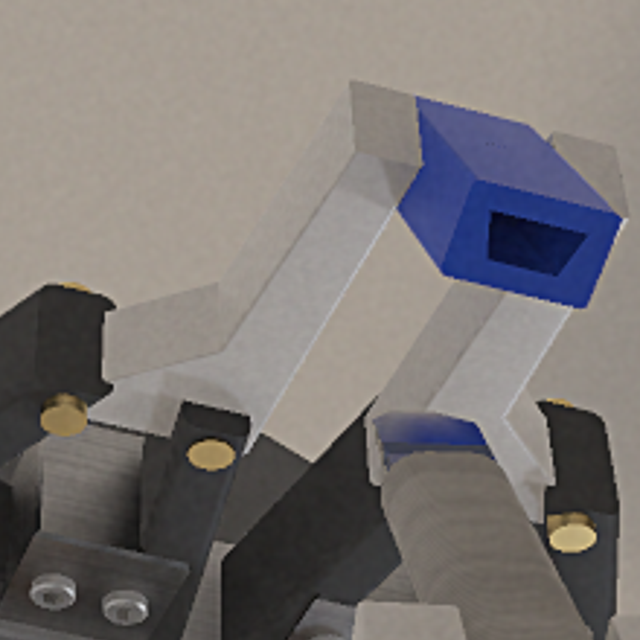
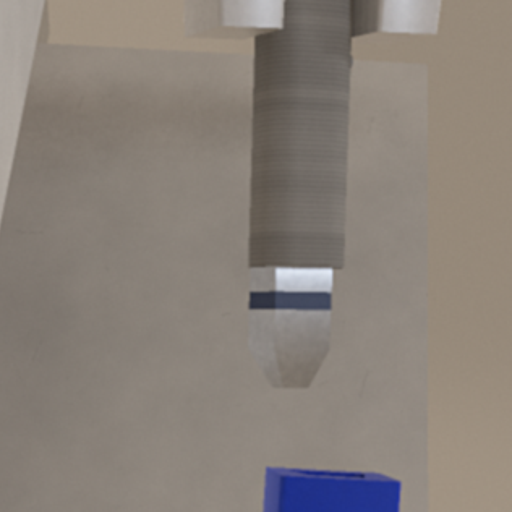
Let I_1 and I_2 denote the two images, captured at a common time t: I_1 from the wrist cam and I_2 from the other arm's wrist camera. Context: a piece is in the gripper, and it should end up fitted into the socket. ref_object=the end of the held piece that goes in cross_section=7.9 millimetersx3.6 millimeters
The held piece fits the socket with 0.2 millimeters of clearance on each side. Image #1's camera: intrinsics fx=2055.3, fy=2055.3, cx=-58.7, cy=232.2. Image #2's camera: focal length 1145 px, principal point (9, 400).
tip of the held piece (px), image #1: (411, 420)
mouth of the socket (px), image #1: (530, 245)
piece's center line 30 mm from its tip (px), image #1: (506, 627)
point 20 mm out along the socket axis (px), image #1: (615, 344)
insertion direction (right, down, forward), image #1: [-0.03, -0.35, 0.94]
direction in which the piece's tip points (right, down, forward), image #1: [0.01, -0.36, 0.93]
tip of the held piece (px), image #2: (292, 387)
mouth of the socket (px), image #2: (331, 474)
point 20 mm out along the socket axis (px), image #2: (343, 291)
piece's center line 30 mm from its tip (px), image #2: (301, 76)
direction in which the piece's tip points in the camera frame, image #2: [-0.01, 1.00, 0.07]
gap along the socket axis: 9.6 mm
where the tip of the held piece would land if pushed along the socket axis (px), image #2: (285, 485)
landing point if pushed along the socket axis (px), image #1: (382, 369)

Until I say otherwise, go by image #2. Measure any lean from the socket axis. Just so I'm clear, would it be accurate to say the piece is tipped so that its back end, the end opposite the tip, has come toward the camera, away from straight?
Yes

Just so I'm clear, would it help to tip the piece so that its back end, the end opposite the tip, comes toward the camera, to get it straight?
No

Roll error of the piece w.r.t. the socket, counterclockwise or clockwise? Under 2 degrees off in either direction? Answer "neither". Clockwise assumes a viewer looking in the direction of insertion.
counterclockwise

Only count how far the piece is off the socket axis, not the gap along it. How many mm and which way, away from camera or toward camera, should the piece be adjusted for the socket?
14.9 mm away from the camera.

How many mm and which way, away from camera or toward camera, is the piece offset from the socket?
14.9 mm toward the camera.

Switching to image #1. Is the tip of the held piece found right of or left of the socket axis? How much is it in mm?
left, 11.2 mm

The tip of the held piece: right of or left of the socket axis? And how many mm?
left, 11.2 mm
